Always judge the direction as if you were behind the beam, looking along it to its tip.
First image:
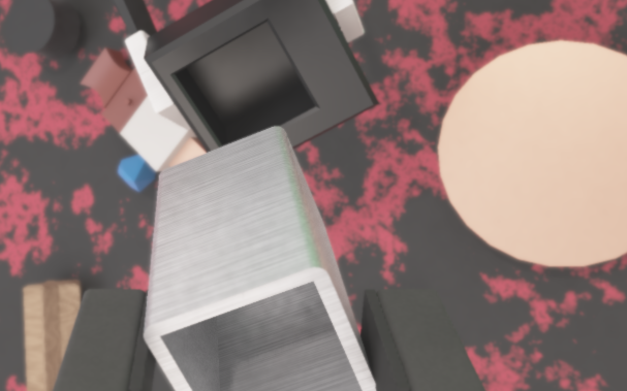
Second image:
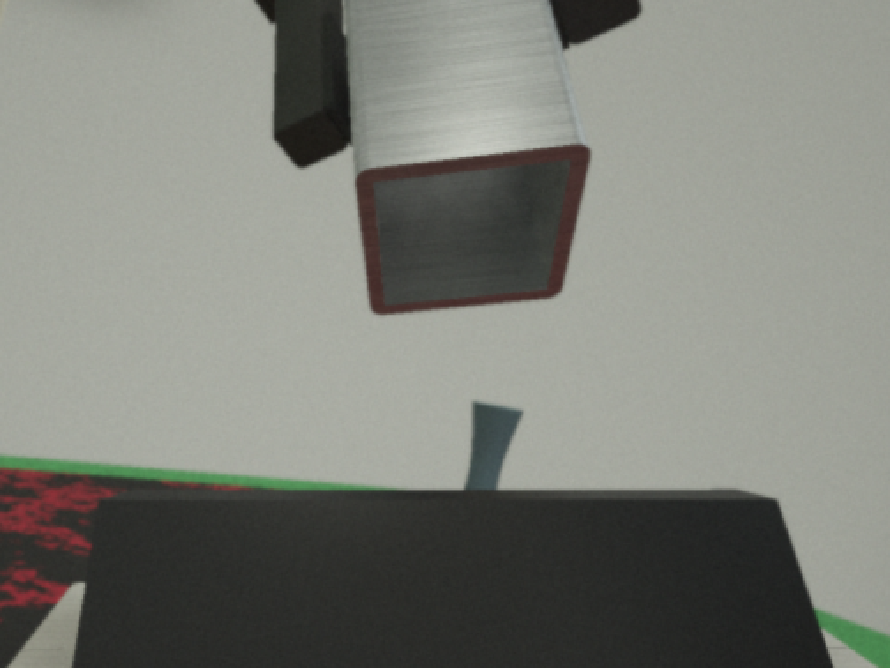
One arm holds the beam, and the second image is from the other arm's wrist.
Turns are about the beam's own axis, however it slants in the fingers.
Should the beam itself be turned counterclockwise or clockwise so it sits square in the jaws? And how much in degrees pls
22.6 degrees clockwise
